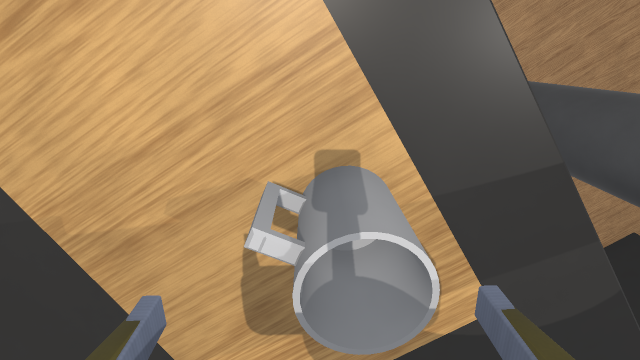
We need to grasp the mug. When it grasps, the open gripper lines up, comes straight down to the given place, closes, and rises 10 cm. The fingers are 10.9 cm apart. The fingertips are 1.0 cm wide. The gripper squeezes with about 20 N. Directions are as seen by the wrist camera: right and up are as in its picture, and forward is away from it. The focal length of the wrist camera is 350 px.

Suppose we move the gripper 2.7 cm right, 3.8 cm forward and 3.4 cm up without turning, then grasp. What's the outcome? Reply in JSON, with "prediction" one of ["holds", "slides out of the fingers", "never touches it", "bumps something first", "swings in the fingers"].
{"prediction": "never touches it"}

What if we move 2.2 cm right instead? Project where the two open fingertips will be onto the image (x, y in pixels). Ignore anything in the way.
(228, 310) and (539, 300)

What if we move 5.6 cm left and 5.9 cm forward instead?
(106, 267) and (317, 261)

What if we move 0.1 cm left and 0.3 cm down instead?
(160, 318) and (472, 308)
